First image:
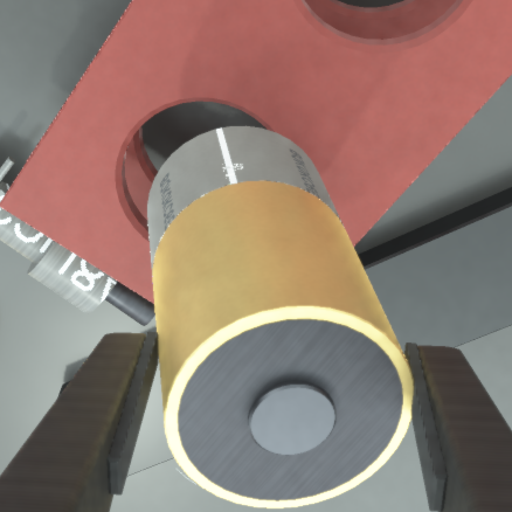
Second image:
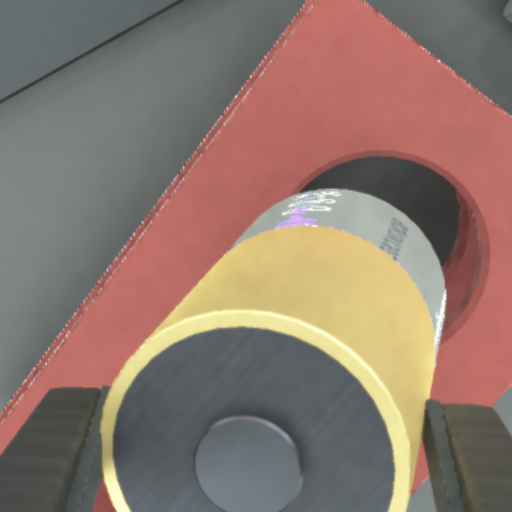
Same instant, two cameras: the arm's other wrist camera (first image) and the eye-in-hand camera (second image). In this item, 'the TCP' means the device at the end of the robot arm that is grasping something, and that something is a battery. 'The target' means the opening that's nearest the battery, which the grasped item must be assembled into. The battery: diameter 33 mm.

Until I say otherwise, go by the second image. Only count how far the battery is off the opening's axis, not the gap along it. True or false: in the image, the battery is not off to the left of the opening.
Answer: False
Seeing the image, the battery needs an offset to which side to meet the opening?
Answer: The right
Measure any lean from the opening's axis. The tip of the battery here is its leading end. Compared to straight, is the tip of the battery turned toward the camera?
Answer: No
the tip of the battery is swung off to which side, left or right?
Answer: right
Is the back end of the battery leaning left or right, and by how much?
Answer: Left, 10°
